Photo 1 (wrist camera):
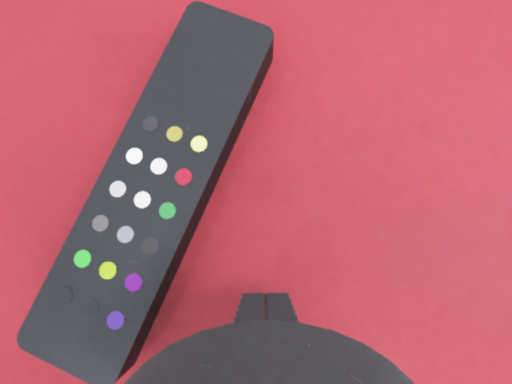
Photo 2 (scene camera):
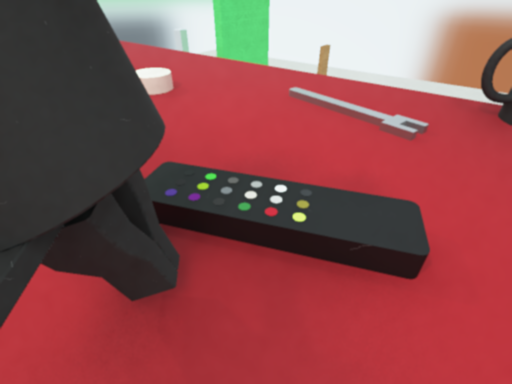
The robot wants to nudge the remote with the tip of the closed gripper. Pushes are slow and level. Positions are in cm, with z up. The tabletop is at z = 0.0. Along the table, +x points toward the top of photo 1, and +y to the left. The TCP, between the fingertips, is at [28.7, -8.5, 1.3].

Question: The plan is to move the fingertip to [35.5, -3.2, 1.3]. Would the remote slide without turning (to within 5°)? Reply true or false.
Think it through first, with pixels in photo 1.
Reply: The push goes from [265, 317] to [149, 158].
In photo 1, it goes mostly up.
The center of mass is at [161, 178].
The push's line passes through the center of mass.
Pushing up, through the center of mass, slides it with almost no turn.
Answer: true

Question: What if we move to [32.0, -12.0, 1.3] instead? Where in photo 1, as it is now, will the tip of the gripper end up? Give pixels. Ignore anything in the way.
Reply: [346, 237]

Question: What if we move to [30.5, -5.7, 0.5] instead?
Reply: [204, 270]

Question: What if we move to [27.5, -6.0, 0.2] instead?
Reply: [209, 339]

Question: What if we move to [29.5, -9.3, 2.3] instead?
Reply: [287, 302]

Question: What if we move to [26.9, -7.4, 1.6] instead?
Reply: [239, 367]

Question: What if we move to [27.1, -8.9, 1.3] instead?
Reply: [275, 359]
